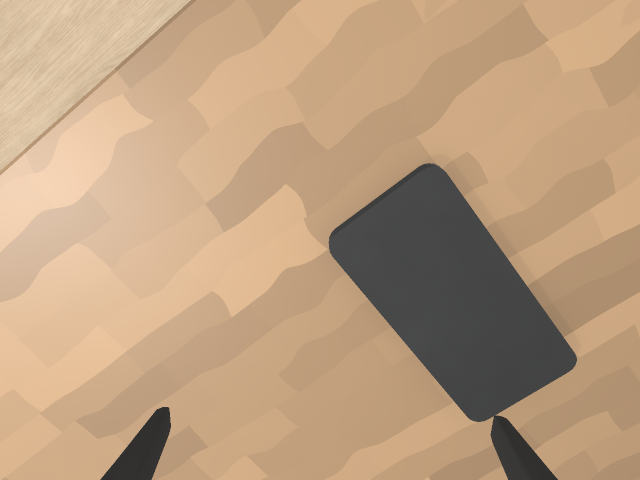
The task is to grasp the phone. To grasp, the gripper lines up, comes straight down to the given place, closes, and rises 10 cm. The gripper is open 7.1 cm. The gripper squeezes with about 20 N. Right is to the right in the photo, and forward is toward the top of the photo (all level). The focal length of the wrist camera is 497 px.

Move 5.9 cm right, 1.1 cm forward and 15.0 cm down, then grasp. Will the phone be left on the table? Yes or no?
Yes

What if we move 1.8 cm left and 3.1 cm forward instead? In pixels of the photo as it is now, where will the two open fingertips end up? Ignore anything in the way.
(63, 291) and (419, 301)

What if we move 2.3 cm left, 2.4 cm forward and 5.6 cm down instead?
(139, 231) and (368, 238)

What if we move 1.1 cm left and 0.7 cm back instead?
(126, 443) and (441, 451)

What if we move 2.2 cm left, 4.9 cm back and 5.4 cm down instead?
(165, 426) and (364, 431)

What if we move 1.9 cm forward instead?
(160, 343) and (502, 352)
